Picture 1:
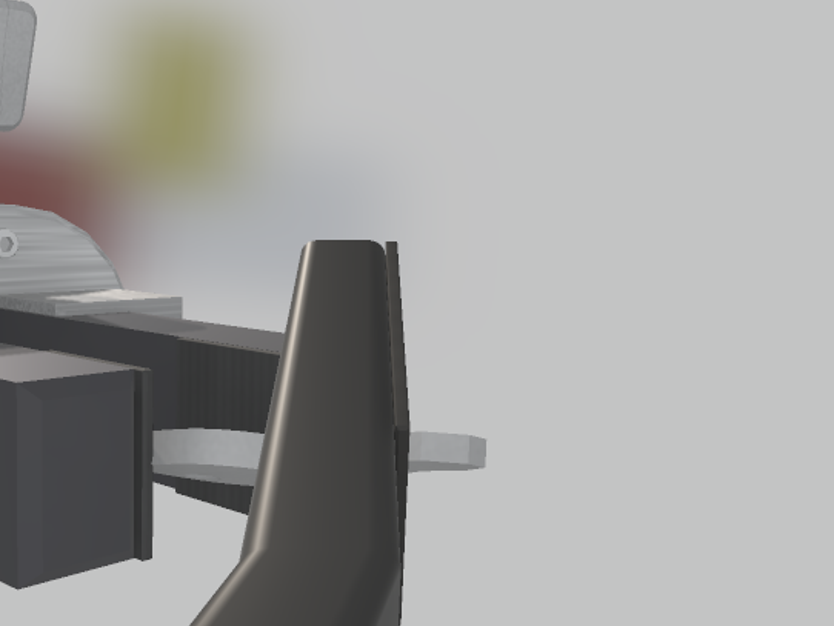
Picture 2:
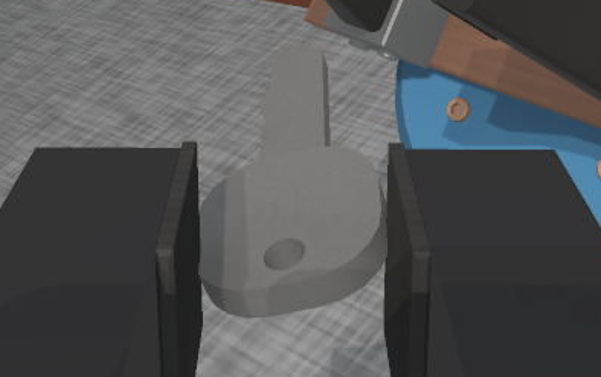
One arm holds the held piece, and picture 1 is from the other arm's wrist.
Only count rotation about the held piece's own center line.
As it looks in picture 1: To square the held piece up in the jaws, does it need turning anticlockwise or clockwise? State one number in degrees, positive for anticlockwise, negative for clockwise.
17
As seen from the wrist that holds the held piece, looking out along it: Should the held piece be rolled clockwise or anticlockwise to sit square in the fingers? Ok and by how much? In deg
clockwise, 17°
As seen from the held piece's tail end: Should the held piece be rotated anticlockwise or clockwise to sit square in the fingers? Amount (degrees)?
clockwise, 17°
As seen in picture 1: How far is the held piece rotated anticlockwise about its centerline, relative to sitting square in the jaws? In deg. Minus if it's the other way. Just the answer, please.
-17
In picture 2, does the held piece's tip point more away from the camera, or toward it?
away
